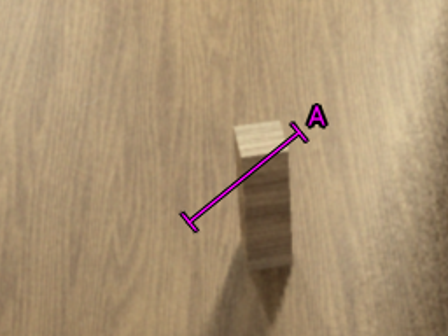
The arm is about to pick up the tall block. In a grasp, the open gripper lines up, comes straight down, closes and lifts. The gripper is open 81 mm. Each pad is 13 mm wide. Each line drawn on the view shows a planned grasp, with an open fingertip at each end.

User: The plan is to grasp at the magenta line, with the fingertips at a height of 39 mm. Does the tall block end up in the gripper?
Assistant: No
